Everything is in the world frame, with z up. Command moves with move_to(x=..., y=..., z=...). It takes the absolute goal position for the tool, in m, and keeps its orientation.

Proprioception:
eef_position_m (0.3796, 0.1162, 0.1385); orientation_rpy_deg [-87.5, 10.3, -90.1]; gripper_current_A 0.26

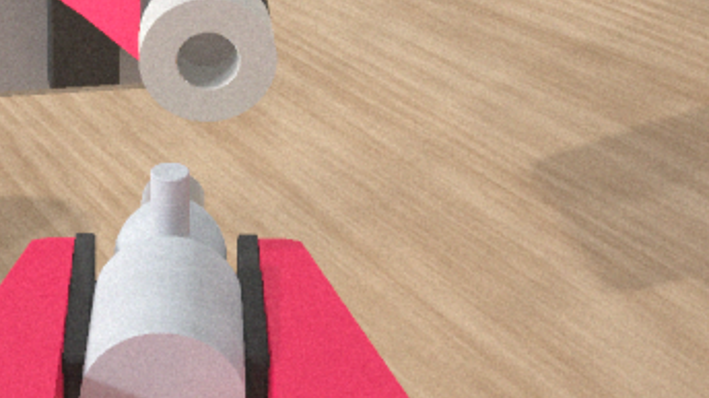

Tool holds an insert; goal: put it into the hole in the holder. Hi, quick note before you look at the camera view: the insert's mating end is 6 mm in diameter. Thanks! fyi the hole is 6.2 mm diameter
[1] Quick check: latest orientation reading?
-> [-87.5, 10.3, -90.1]
